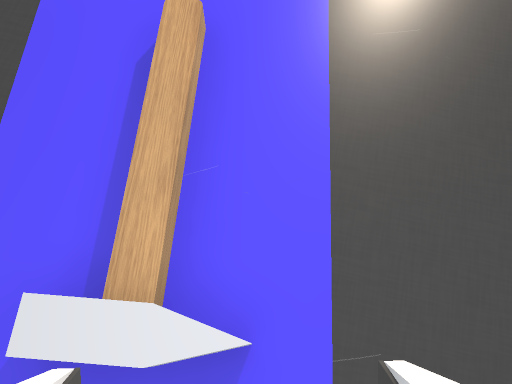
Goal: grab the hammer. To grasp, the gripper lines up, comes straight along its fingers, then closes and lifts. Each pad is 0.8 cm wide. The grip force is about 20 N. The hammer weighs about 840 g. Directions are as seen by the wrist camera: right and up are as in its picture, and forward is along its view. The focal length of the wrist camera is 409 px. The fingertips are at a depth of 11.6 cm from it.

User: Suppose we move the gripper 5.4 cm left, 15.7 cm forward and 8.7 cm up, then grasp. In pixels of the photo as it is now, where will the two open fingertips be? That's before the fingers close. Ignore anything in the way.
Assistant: [101, 141] and [227, 140]

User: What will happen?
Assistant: It swings in the fingers, since they grip too far from its center of mass.
